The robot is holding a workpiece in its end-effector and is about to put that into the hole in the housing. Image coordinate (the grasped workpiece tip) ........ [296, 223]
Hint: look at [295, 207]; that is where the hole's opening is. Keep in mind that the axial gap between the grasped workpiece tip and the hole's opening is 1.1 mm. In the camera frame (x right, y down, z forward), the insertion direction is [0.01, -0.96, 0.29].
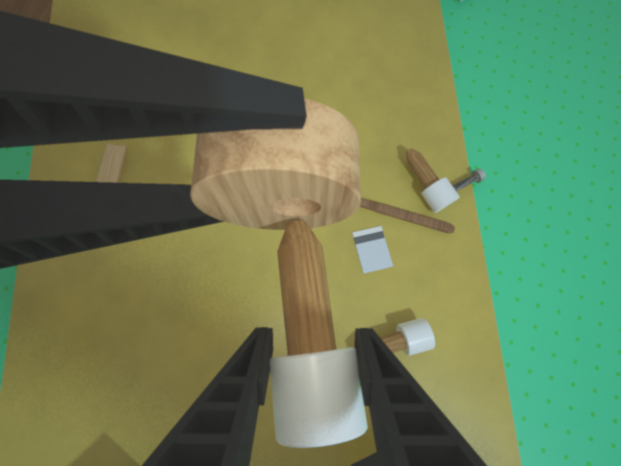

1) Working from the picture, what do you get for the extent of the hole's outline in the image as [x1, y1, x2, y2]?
[270, 198, 321, 215]
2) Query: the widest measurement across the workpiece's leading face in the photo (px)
20 px
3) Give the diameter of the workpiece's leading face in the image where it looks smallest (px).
6 px
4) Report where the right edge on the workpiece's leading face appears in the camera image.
[306, 222]
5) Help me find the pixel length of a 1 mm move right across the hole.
3.8
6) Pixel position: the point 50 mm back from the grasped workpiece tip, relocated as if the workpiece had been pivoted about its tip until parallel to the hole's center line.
[293, 415]
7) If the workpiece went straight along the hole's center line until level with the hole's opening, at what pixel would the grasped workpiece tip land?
[296, 219]
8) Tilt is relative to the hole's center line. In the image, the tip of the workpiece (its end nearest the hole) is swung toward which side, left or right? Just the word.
left
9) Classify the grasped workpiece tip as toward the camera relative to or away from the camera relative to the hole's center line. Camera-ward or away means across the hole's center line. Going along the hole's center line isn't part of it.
Away
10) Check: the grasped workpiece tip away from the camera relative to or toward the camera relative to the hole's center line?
Away
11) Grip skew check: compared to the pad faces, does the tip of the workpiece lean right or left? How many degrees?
Left, 7°
